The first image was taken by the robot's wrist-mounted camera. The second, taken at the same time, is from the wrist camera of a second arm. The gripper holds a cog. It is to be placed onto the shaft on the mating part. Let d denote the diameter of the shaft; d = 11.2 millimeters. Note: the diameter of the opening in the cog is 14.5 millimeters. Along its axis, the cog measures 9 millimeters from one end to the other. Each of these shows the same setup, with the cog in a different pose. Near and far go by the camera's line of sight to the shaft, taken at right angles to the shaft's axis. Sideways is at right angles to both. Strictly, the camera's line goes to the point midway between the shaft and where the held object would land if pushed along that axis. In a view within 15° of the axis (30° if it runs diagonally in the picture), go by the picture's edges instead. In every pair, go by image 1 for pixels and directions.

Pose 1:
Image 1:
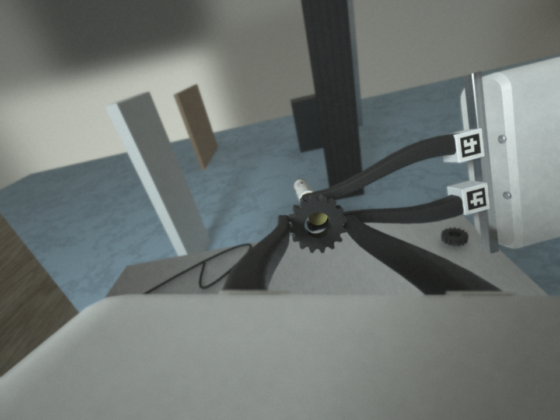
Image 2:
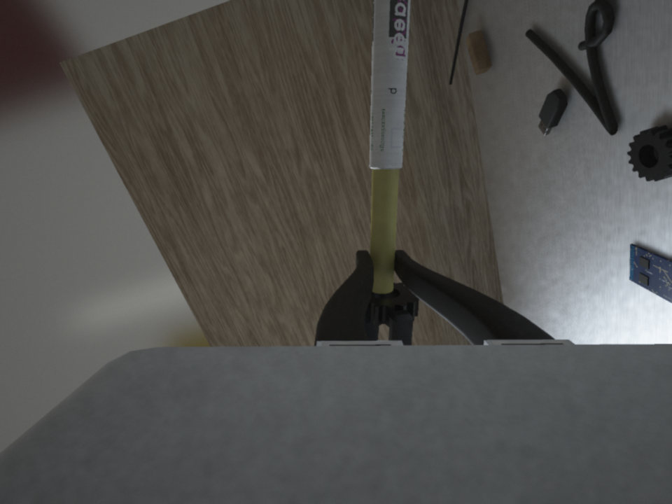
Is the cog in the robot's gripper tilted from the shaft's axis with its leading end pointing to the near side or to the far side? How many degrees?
0 degrees
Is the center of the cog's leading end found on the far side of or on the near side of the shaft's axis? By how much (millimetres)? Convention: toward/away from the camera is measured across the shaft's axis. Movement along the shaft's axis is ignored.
1.5 mm to the far side
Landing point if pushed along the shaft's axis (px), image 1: [315, 220]
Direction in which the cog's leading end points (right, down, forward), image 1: [0.00, -0.21, 0.98]

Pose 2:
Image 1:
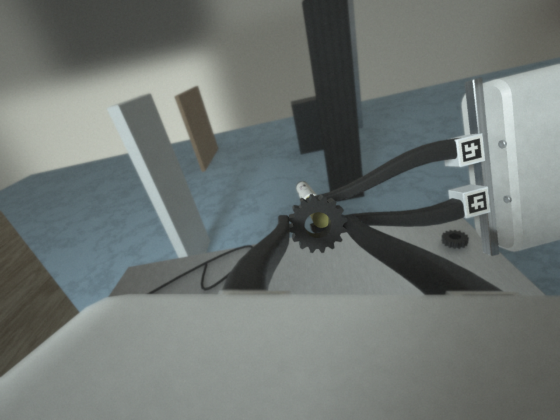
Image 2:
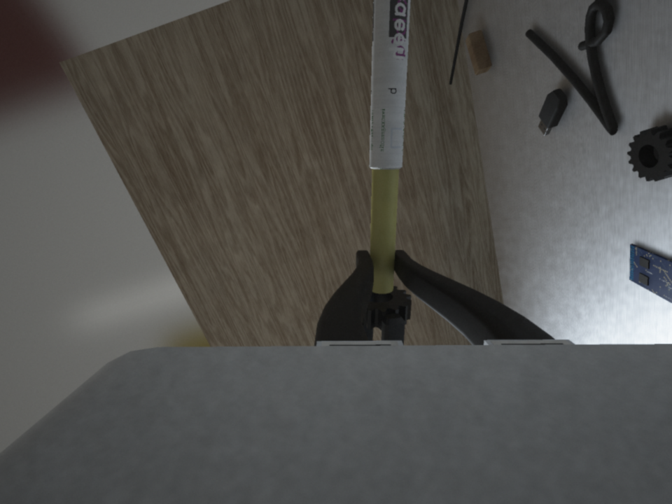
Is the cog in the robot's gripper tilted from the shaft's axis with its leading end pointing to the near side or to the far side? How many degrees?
0 degrees
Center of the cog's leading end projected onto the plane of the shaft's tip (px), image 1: [314, 218]
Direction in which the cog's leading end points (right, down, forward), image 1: [0.00, -0.20, 0.98]

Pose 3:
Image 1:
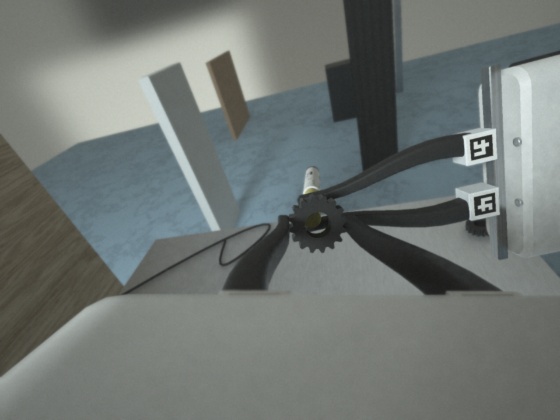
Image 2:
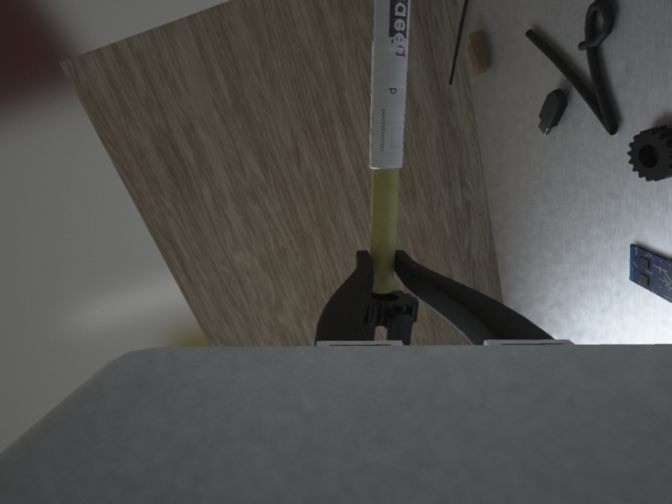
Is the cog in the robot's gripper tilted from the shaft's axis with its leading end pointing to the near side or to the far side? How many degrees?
6 degrees to the far side
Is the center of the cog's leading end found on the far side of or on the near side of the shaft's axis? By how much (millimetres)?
0.4 mm to the far side
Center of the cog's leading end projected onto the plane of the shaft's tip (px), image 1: [315, 219]
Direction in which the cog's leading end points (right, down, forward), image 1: [0.00, -0.20, 0.98]
